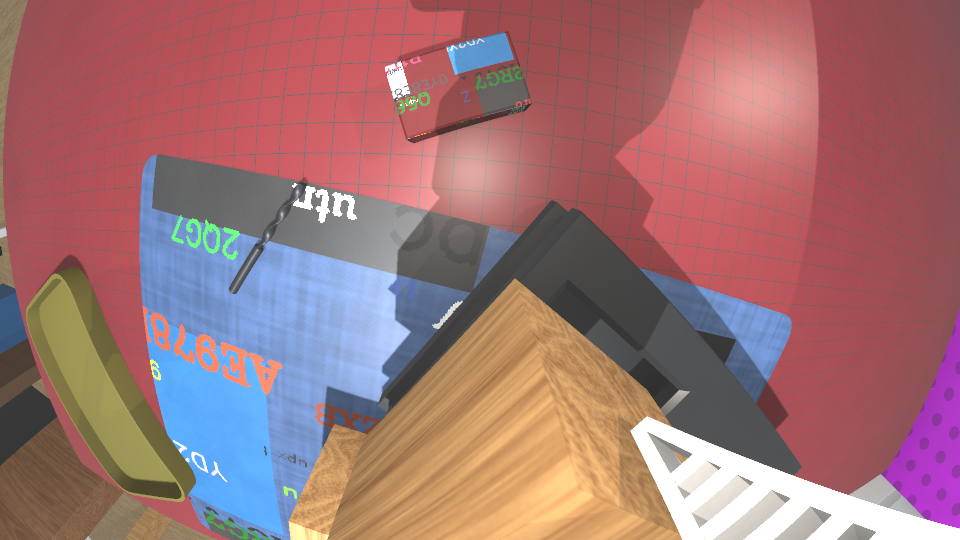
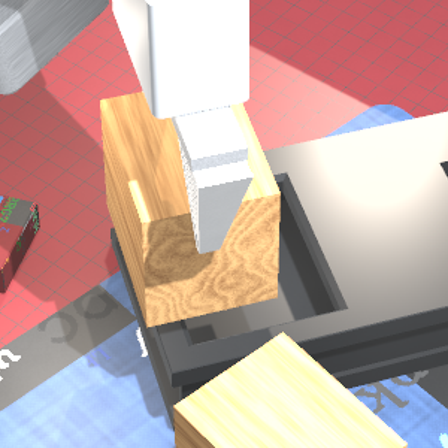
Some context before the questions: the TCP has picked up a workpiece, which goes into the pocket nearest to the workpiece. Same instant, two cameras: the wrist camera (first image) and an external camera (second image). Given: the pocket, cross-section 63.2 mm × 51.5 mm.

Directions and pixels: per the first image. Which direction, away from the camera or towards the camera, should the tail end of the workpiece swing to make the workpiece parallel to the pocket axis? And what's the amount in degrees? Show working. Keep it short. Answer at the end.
If it were straight, the workpiece would be seen about 39° from end-on
It's seen about 40° from end-on
Its tail end leans 40 - 39 = 1° away from the camera, so its leading end points towards the camera
Answer: towards, 1°
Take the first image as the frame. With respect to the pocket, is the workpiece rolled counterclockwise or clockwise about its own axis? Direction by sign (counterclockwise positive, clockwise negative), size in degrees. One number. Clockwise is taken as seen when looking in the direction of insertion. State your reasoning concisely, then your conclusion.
Across its leading end, its midline runs from [433, 479] to [590, 341]
Matched to the pocket, that would run from [433, 479] to [589, 341]
So it's rolled about 0°
Answer: 0
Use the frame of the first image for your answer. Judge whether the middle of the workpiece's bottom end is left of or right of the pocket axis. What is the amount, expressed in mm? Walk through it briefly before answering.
Leading end at [503, 421], pocket at [550, 428]
Gap along the axis ≈ 9.2 mm
Pushed straight in, it lands at [500, 399]
Its miss has a component of 42.7 px left
Scale that way ≈ 3.74 px/mm
Offset = 42.7 / 3.74 = 11.4 mm
Answer: left, 11.4 mm
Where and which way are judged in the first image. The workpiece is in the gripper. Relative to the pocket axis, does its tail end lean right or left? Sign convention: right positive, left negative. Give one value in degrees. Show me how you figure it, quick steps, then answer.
Leading end at [503, 421]
30 mm back along its center line: [513, 525]
If it were straight, that would be at [516, 524]
The difference has a component of 3.4 px left
At about 5.75 px/mm, that's 3.4 / 5.75 = 0.6 mm
Its tail end leans asin(0.6 / 30) = 1° that way, so its leading end points right
Answer: -1
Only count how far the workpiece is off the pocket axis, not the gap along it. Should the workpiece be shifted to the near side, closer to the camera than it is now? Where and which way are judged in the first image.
No
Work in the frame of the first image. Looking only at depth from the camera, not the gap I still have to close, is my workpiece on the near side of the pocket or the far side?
It's on the near side.
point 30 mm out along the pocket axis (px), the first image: [574, 512]
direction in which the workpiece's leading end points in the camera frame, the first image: [-0.01, -0.28, 0.96]
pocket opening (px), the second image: [240, 255]
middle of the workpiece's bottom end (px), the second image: [190, 250]
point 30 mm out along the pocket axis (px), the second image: [240, 194]
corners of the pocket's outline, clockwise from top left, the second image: [145, 207], [283, 177], [340, 305], [193, 340]
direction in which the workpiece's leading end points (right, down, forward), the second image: [-0.01, 0.74, 0.68]
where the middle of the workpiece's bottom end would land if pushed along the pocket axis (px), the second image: [190, 268]
